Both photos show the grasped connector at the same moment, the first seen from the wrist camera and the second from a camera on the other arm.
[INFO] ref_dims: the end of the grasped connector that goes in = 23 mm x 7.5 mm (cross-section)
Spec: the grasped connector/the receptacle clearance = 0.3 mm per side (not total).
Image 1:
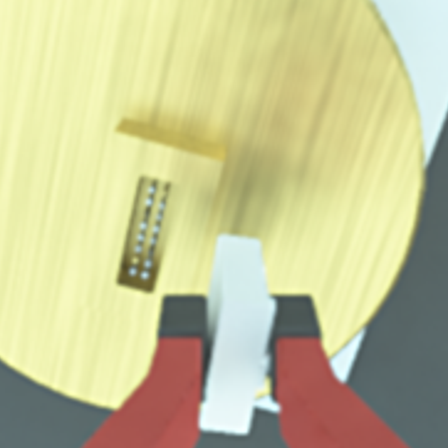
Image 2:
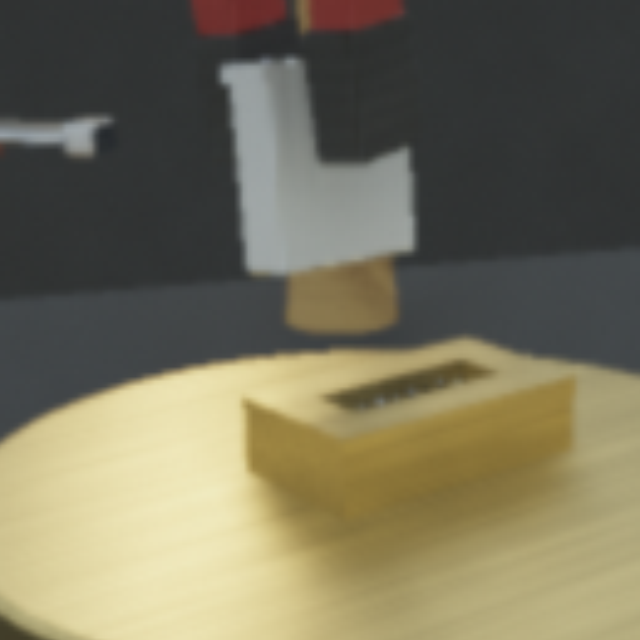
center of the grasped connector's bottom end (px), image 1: (228, 293)
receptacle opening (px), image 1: (147, 236)
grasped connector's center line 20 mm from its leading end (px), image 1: (234, 352)
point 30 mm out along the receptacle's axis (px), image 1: (119, 304)
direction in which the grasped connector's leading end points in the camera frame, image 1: [-0.03, -0.51, 0.86]
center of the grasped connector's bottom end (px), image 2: (332, 260)
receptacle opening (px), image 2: (410, 384)
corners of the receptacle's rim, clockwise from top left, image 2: (314, 396), (461, 358), (502, 373), (354, 413)
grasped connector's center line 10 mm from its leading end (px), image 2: (326, 181)
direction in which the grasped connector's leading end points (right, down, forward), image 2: [0.08, 0.94, 0.34]
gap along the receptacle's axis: 12.1 mm
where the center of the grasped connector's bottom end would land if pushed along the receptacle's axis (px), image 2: (334, 351)
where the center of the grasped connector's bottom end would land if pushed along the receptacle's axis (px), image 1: (233, 267)
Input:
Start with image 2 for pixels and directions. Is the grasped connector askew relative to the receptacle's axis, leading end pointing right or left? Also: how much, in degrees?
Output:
right, 3°
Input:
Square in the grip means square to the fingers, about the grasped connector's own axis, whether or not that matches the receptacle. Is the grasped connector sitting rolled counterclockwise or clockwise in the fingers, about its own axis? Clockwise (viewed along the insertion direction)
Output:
clockwise
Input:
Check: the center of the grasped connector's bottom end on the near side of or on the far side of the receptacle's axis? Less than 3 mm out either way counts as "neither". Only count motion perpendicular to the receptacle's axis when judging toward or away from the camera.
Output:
far side
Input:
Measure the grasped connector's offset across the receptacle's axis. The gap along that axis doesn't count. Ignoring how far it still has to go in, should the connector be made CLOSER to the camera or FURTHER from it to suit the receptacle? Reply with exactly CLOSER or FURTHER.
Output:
CLOSER
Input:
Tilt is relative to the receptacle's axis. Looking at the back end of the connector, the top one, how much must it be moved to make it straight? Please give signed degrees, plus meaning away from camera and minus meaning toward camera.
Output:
-7°
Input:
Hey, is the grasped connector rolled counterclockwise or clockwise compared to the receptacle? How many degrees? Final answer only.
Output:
counterclockwise, 5°
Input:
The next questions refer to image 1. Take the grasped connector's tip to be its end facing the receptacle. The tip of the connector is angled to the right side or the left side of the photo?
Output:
It is angled to the left side.
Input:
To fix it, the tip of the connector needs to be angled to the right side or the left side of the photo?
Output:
It needs to be angled to the right side.
